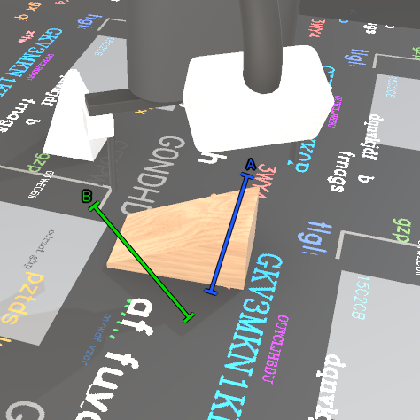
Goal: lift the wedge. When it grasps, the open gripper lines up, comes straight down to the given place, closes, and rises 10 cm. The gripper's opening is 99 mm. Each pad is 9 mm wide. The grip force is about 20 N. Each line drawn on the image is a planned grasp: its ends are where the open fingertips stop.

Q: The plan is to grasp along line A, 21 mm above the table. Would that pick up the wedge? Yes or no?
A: Yes
